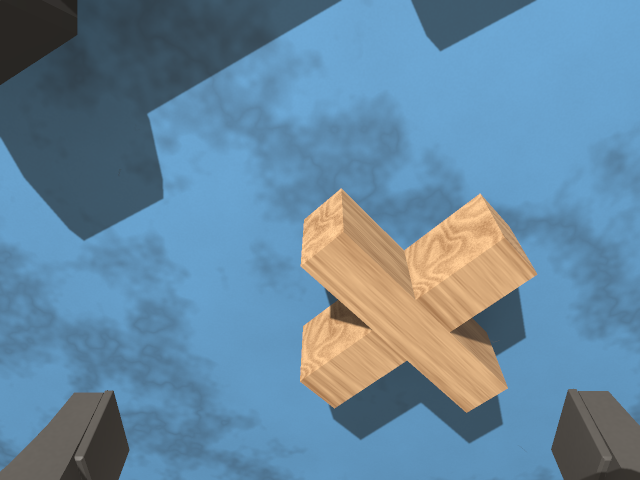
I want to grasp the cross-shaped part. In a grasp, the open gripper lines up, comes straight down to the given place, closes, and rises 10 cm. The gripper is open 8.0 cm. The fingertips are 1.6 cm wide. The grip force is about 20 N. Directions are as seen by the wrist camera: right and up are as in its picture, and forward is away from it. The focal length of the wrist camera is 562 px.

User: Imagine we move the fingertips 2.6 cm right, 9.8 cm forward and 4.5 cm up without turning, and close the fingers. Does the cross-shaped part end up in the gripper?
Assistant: No

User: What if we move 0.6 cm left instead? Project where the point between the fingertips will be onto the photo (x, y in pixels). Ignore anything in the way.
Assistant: (306, 419)

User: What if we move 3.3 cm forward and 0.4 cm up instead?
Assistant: (334, 357)
